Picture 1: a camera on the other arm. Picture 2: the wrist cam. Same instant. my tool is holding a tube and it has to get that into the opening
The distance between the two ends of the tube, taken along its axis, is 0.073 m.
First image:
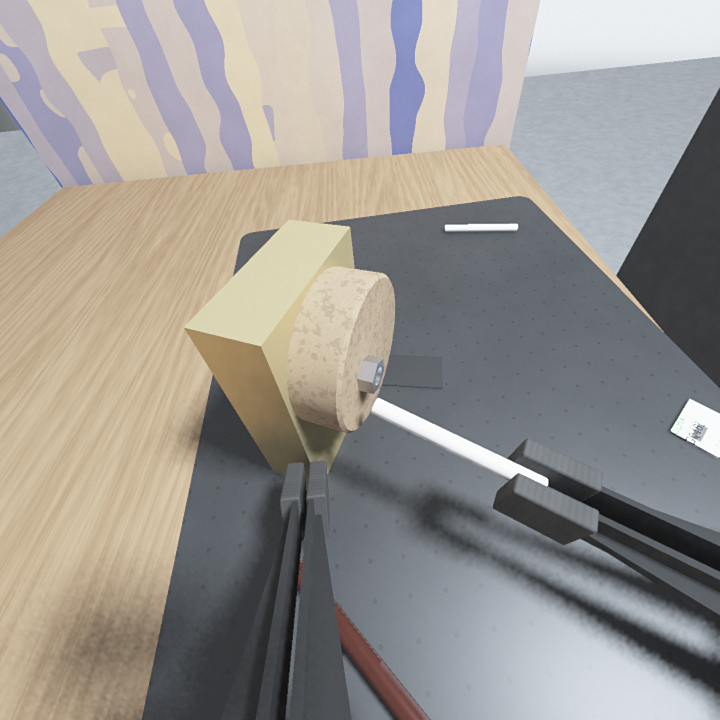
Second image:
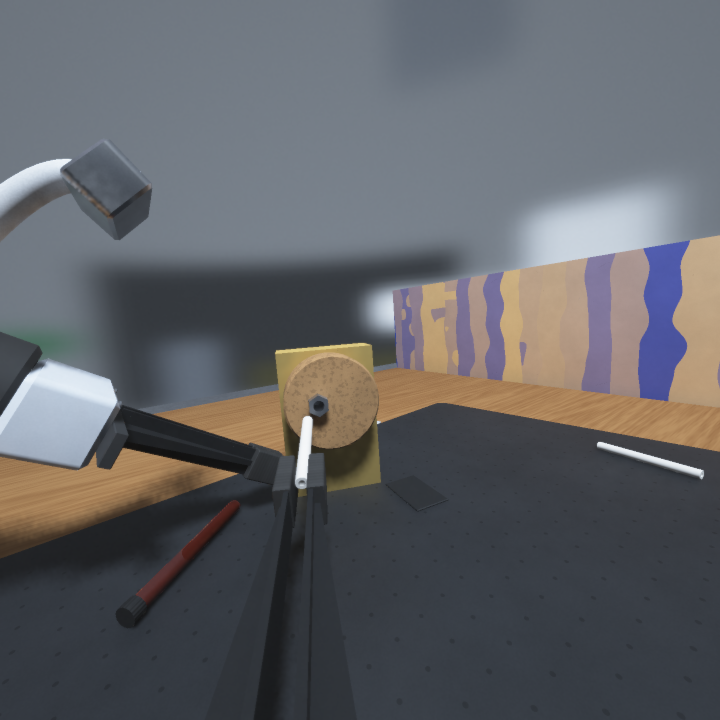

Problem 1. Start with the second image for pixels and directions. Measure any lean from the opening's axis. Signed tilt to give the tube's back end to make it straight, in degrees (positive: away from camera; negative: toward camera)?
-6.6°
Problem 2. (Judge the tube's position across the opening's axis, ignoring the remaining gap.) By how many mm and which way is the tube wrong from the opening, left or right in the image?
11.0 mm left
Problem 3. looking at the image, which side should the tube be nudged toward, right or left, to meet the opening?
right
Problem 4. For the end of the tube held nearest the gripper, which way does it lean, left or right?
left
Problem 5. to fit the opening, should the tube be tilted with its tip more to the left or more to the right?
left
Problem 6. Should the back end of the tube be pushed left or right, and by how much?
Right, 8.8°
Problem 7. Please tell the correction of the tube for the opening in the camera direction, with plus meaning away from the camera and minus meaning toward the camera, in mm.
-7.2 mm
